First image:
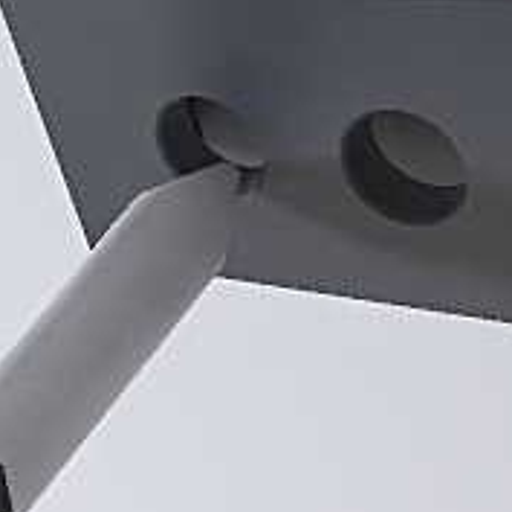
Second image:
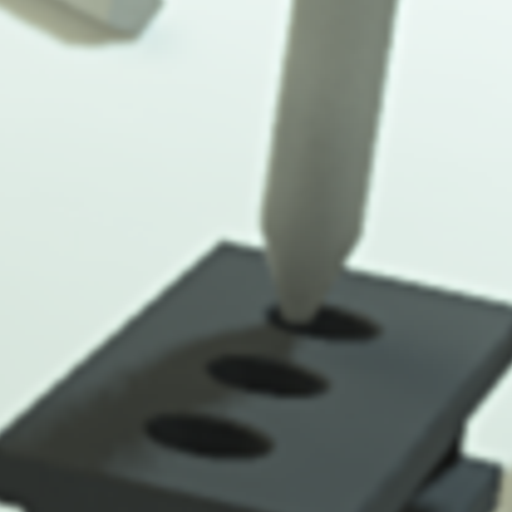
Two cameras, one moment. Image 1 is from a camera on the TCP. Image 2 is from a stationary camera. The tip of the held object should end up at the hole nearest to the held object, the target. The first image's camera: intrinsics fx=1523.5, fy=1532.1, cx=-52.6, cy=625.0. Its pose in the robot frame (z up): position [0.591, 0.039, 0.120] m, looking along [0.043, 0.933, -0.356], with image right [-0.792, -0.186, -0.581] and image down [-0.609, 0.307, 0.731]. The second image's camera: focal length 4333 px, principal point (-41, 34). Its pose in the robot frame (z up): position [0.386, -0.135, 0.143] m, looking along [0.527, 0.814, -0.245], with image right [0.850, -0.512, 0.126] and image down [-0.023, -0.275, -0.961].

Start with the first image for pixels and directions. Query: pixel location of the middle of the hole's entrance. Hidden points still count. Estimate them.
(209, 150)
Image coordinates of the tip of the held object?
(228, 173)
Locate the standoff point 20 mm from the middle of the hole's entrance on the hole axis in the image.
(74, 311)
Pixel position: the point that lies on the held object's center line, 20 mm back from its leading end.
(95, 335)
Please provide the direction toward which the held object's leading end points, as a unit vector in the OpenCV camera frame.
[0.58, -0.73, 0.36]
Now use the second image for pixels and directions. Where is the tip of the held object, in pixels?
(296, 319)
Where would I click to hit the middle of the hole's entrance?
(322, 321)
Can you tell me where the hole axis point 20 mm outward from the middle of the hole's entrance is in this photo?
(357, 94)
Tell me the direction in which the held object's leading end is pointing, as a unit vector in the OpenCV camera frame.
[-0.13, 0.96, 0.25]
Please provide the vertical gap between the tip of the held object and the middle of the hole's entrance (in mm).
0.2
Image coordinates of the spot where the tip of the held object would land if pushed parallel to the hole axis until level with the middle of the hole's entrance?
(296, 320)
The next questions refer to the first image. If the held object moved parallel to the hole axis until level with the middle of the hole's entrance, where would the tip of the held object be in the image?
(229, 171)
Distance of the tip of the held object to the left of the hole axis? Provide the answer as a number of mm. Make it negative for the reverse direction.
-2.4
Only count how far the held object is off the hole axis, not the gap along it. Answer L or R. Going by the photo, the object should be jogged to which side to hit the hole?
L
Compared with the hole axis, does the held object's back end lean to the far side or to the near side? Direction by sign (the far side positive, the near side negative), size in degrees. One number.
0.0
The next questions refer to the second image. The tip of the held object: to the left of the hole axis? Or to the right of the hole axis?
left
